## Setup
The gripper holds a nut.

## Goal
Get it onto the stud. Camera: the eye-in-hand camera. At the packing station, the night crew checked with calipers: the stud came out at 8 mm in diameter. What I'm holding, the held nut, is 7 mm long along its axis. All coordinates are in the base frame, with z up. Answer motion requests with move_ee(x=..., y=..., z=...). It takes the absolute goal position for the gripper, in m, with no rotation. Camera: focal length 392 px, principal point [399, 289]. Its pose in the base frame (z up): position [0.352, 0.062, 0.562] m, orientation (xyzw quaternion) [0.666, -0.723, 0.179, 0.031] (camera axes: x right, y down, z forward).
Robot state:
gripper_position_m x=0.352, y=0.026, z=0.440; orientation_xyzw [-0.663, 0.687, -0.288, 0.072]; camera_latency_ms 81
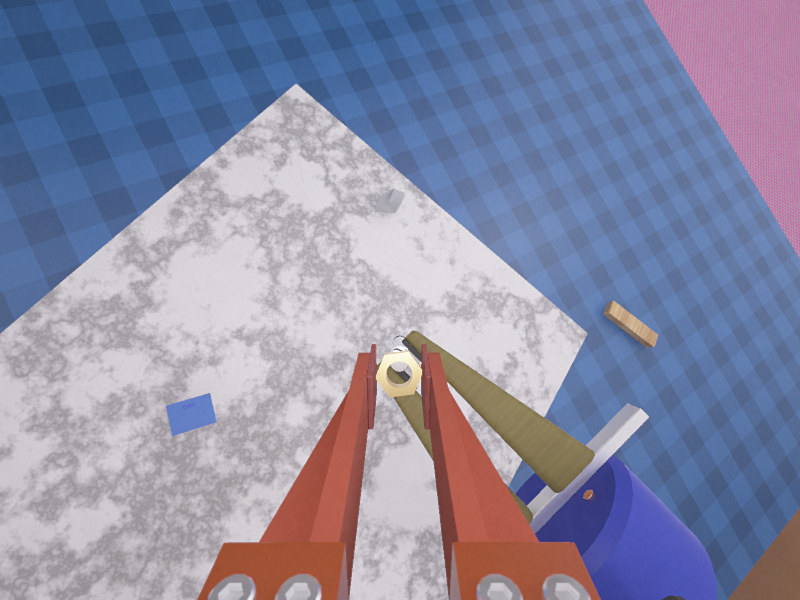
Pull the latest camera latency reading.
81 ms
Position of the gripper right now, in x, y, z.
x=0.352, y=0.026, z=0.440
